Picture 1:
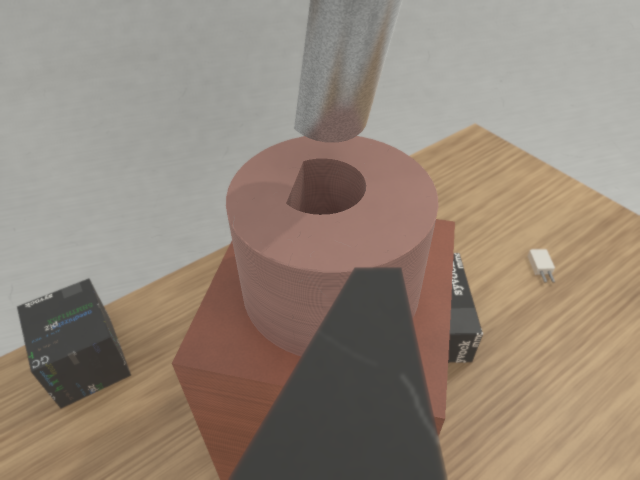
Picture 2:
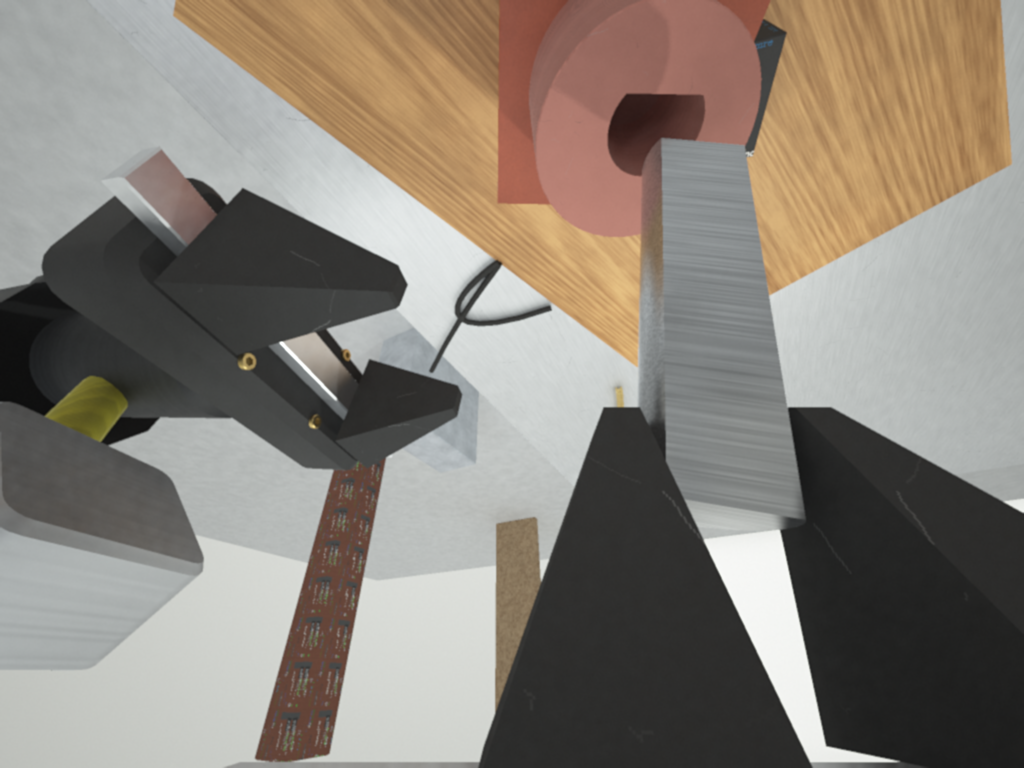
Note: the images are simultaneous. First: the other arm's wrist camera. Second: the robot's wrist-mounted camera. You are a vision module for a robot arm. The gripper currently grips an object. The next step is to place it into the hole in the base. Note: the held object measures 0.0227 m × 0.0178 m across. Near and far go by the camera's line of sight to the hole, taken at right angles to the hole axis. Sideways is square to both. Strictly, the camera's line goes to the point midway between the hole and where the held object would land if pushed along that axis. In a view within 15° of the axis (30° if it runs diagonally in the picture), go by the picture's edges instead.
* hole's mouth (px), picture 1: x=321, y=184
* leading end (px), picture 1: x=326, y=111
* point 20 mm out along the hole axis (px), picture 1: x=321, y=125
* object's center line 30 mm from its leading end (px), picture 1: x=346, y=6
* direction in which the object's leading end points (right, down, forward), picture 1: [-0.13, 0.54, 0.83]
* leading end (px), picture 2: x=690, y=167
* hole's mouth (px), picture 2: x=654, y=128
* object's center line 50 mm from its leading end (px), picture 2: x=701, y=337
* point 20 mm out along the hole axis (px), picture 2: x=674, y=161
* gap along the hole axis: 22.1 mm
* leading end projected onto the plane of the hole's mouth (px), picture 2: x=667, y=130
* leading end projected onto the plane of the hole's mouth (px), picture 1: x=326, y=177

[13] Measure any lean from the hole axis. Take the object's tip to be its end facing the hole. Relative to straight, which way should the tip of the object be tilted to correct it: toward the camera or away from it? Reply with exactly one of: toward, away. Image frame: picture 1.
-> toward

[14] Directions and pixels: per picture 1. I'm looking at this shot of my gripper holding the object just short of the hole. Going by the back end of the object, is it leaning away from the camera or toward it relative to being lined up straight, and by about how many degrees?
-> Toward the camera, 11.9°

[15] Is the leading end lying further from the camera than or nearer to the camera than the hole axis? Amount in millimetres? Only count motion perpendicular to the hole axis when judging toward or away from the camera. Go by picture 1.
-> further, 3.6 mm

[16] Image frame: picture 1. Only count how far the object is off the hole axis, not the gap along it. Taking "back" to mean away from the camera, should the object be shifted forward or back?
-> forward

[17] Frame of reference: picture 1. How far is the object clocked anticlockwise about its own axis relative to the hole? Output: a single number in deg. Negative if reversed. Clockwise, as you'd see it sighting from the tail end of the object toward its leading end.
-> 1.0

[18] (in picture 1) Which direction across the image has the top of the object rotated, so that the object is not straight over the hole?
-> Right
